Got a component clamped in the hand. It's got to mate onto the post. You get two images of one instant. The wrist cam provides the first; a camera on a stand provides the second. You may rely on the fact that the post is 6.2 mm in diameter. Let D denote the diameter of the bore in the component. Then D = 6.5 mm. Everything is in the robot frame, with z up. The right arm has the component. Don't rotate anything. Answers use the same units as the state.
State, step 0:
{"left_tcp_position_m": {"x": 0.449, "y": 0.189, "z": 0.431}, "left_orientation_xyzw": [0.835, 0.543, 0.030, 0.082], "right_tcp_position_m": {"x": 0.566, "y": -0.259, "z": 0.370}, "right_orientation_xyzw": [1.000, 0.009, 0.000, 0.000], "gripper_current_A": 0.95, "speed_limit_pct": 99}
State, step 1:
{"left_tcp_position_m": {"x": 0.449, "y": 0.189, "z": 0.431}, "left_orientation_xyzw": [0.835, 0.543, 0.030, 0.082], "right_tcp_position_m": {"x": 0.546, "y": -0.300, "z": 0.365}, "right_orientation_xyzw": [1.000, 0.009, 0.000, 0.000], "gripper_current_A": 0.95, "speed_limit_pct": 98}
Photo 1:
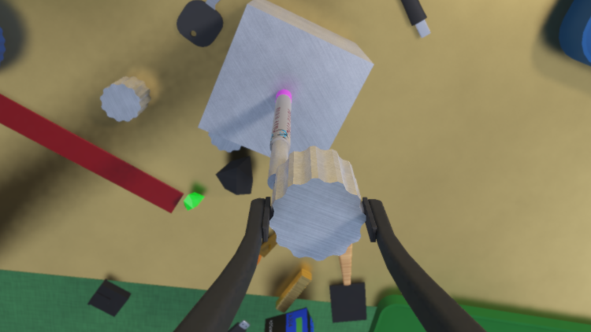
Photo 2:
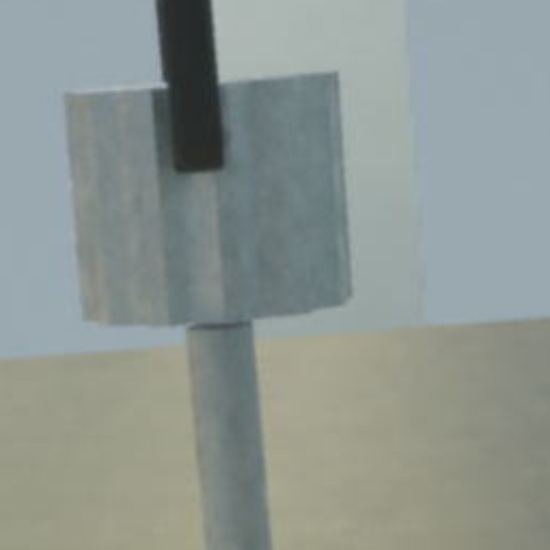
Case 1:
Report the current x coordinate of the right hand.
0.546

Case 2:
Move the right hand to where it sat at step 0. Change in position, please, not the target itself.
{"x": 0.020, "y": 0.041, "z": 0.005}

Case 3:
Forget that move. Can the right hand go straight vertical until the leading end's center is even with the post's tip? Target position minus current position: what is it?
{"x": 0.000, "y": 0.000, "z": 0.000}
